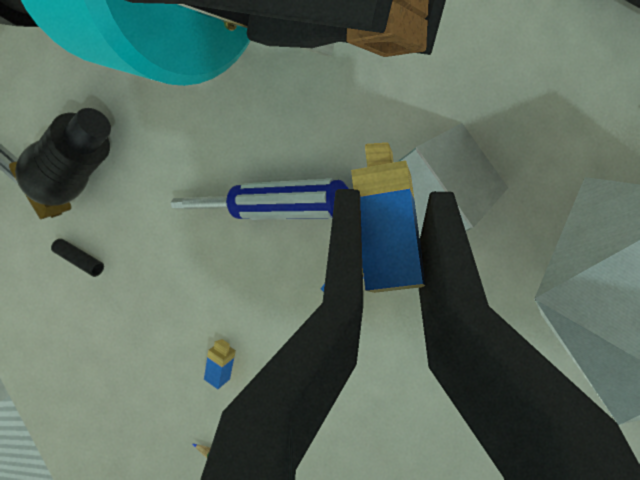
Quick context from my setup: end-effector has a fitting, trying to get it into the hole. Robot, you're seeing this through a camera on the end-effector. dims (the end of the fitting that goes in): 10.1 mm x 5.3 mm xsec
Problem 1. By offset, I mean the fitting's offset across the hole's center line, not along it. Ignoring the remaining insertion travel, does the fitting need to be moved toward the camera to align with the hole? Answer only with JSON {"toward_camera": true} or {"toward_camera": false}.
{"toward_camera": false}

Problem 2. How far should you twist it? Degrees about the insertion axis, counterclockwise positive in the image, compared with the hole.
+23

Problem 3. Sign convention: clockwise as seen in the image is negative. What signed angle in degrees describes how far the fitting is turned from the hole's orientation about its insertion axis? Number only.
-23

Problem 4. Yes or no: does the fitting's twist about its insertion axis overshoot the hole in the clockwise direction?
Yes

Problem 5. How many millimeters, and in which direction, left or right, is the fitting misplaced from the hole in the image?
1.0 mm, left

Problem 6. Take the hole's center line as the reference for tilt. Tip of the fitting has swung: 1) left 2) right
1

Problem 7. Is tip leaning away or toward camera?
away
